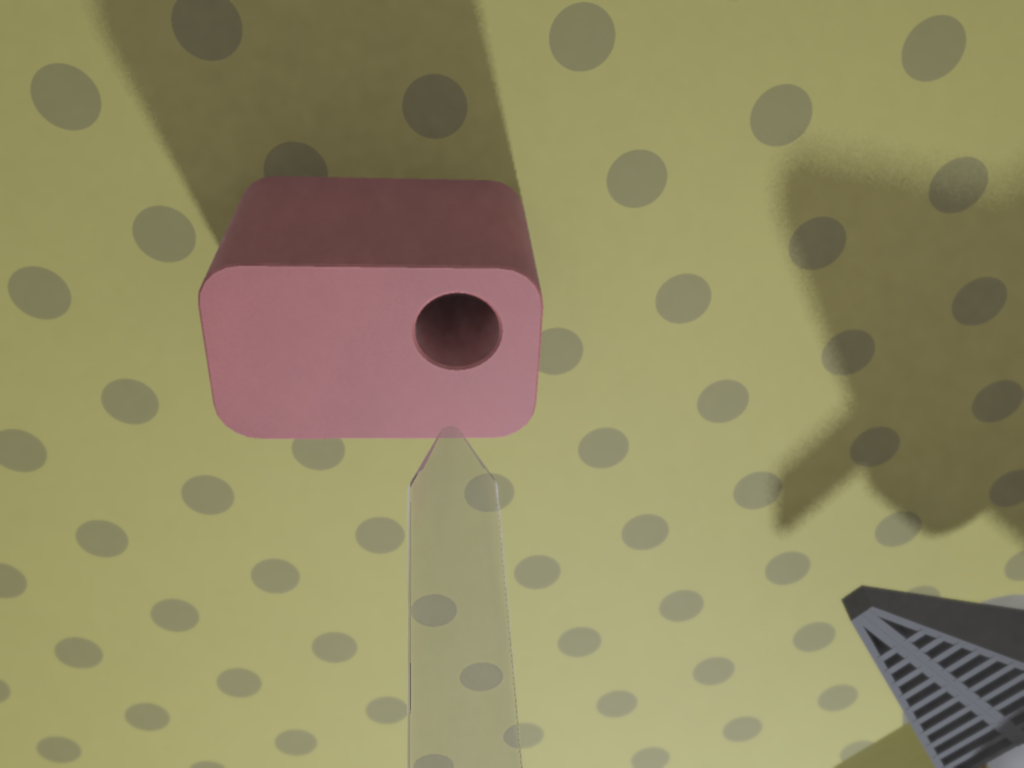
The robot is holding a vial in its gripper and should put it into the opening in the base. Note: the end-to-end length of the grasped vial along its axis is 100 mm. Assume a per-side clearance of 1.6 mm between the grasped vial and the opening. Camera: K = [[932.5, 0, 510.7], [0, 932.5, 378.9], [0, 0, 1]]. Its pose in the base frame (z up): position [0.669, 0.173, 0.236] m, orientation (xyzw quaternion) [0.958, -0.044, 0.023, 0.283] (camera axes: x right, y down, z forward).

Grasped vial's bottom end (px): (450, 433)
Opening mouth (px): (457, 331)
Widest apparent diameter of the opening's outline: 85 px
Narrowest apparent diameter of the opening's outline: 74 px
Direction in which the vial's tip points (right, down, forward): [-0.08, -0.67, 0.73]
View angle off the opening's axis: 30°
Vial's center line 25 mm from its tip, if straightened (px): (452, 521)
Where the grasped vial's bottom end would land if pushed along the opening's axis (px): (447, 331)
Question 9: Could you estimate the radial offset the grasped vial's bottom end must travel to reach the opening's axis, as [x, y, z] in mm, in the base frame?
[2.1, -0.3, 0.0]
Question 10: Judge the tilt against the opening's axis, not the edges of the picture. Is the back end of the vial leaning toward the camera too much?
No
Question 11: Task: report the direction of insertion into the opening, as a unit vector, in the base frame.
[0.00, 0.00, -1.00]
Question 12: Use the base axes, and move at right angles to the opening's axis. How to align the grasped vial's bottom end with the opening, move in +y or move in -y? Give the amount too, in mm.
0.3 mm -y
